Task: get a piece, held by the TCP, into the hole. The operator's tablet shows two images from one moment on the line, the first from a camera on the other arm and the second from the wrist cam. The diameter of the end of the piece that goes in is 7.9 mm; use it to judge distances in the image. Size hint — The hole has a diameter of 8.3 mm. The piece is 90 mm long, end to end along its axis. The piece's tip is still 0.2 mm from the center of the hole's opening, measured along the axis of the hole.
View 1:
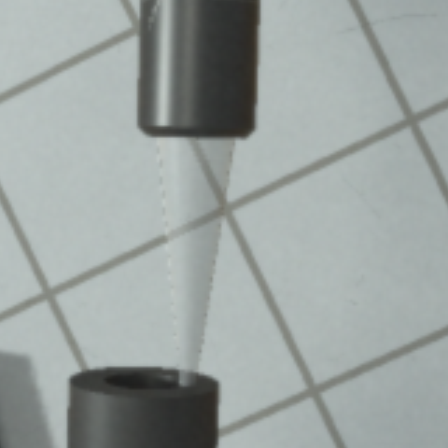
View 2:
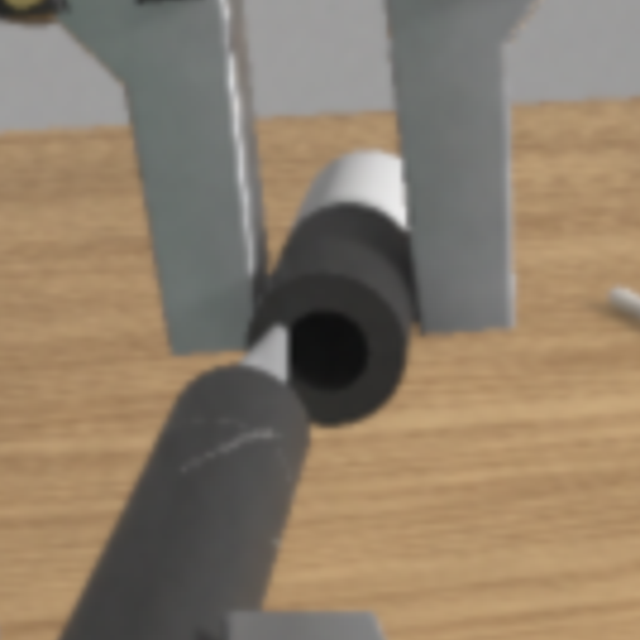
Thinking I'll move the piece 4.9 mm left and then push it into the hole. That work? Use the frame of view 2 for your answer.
Not yet. That move goes the wrong way. Move the piece 4.9 mm right. Then push it straight in.
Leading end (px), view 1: [187, 385]
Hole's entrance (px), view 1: [144, 381]
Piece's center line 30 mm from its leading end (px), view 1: [197, 86]
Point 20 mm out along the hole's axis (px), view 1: [150, 186]
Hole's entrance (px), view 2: [325, 351]
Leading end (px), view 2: [277, 333]
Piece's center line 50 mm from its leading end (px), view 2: [191, 553]
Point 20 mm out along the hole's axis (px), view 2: [302, 426]
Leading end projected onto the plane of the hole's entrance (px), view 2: [277, 333]
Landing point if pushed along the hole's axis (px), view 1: [187, 386]
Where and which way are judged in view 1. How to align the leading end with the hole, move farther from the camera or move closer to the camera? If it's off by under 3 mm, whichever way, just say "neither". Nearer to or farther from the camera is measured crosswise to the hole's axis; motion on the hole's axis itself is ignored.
neither
